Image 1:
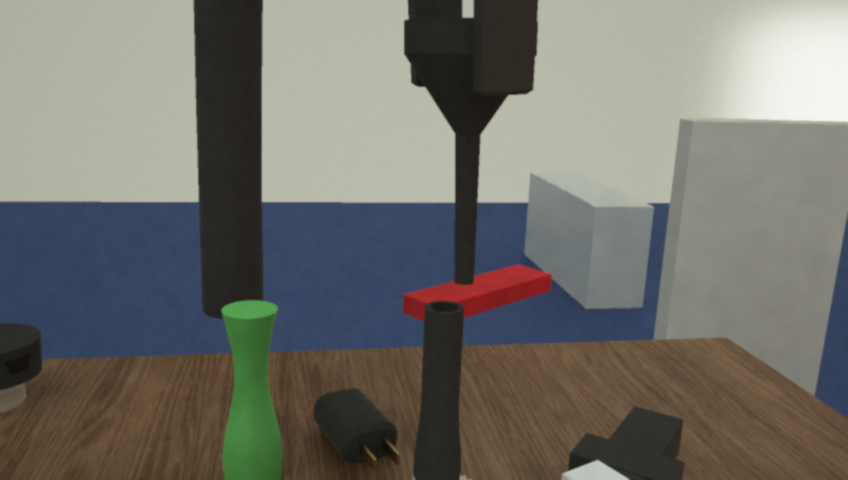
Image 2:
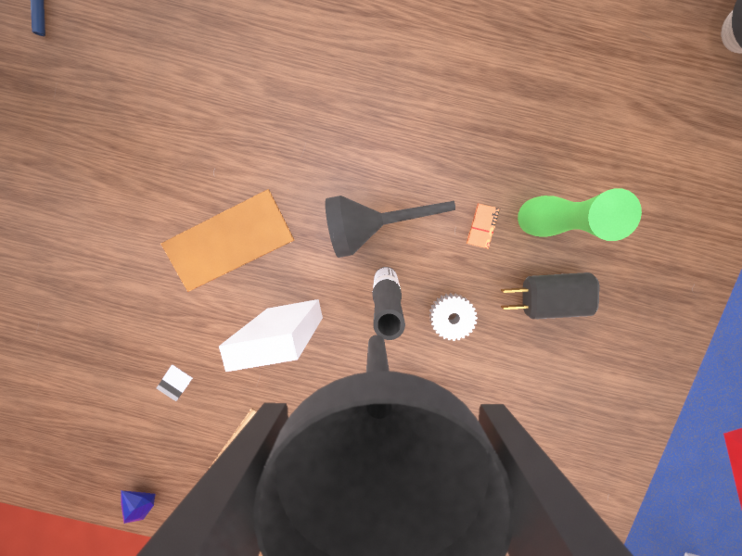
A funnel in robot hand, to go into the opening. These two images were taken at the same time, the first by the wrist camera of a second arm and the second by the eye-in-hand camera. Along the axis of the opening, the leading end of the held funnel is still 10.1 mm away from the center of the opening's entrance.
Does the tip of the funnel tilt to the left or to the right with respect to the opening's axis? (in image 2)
left
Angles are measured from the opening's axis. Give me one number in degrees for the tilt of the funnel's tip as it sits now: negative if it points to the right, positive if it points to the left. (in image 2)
+2°
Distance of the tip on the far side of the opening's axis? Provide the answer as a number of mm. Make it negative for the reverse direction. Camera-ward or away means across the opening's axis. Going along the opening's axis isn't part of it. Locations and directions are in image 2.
+4.3
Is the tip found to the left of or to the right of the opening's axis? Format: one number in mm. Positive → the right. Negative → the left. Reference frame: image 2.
-5.3
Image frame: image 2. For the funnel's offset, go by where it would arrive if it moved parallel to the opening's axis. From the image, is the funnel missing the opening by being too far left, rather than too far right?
Yes
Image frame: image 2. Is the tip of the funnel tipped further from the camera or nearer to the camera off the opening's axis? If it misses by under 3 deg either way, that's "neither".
neither
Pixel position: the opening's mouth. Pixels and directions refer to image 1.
(444, 307)
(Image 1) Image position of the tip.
(464, 282)
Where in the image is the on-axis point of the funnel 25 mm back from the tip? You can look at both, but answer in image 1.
(466, 209)
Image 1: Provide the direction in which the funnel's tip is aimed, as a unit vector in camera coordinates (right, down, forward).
[-0.01, 0.97, 0.23]
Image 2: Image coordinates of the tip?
(376, 342)
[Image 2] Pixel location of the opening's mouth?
(389, 324)
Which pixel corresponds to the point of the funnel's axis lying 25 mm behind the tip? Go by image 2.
(377, 368)
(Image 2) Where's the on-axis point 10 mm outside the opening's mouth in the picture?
(389, 332)
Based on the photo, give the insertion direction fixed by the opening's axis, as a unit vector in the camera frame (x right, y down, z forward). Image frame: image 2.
[0.03, -0.17, 0.99]
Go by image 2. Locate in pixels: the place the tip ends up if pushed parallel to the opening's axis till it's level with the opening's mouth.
(376, 334)
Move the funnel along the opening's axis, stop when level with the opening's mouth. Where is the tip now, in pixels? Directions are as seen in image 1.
(462, 310)
